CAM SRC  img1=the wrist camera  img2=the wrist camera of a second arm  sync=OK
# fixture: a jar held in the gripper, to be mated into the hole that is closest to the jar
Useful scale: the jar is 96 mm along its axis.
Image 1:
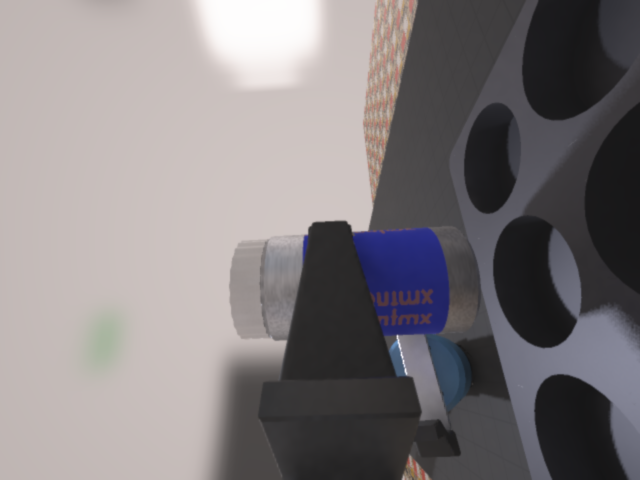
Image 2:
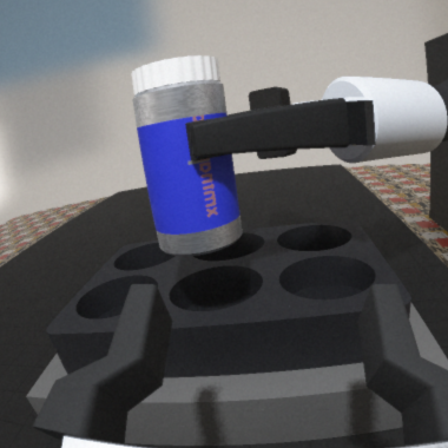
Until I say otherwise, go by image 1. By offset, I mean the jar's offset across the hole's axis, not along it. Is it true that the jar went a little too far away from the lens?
Yes
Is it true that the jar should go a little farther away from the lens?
No
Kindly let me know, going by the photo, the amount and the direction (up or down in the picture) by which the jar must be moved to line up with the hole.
Down, 2 mm
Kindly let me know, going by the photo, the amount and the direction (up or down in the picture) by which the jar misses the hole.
Up, 2 mm
